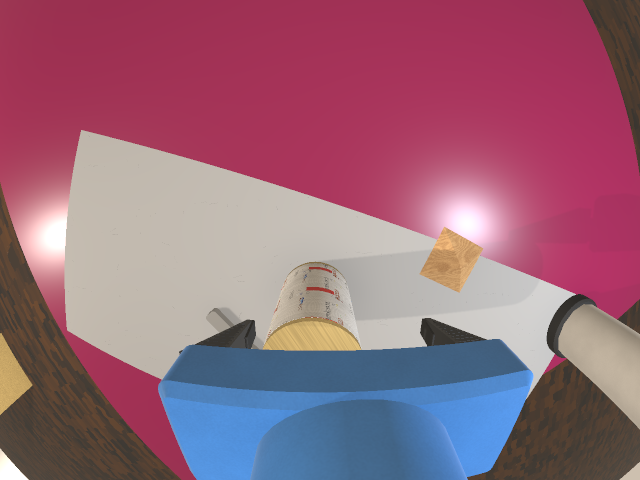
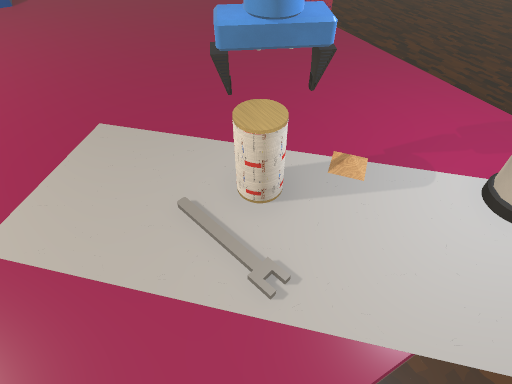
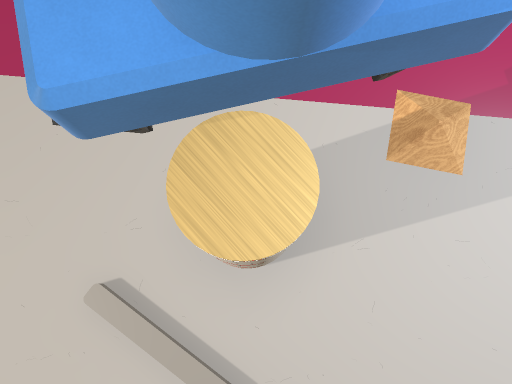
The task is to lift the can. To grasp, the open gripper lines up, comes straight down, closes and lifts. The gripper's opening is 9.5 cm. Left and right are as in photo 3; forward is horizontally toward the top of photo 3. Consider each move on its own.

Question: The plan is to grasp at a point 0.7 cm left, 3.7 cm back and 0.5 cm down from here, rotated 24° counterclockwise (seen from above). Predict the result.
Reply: The fingers miss it, and close on air.

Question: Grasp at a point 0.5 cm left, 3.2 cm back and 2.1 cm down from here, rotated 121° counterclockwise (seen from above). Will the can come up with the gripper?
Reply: Yes.

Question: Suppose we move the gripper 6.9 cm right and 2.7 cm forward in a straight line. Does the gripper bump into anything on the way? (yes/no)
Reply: no

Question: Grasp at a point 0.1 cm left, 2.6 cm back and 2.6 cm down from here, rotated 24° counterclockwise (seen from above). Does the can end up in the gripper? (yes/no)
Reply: yes

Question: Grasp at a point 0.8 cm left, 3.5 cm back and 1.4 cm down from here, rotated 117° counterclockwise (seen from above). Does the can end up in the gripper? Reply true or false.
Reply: true

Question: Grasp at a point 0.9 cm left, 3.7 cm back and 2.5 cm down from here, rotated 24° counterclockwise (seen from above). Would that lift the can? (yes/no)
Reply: yes

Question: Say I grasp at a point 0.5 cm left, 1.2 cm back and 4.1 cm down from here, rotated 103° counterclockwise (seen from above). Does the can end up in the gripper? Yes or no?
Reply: No

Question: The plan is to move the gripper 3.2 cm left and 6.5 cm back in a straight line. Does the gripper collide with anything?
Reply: No.

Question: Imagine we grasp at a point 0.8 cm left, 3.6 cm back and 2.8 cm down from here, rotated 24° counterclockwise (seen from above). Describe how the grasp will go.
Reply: It's held firmly, and lifts cleanly.

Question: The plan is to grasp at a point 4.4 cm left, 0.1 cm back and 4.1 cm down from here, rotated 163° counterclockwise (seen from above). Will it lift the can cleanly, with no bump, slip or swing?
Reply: No

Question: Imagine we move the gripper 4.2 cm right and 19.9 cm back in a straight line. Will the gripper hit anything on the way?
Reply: No

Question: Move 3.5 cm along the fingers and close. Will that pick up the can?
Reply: No.

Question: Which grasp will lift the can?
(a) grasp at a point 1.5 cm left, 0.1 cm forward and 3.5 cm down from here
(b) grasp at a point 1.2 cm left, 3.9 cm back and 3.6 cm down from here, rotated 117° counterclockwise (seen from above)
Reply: (b)
